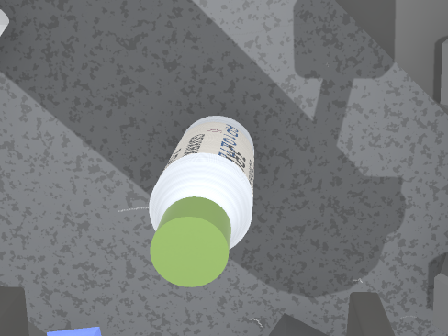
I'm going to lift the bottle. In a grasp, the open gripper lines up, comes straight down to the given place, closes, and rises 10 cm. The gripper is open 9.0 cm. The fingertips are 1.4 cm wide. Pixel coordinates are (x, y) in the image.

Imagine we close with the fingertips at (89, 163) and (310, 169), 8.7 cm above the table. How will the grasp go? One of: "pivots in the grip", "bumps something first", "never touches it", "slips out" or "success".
slips out
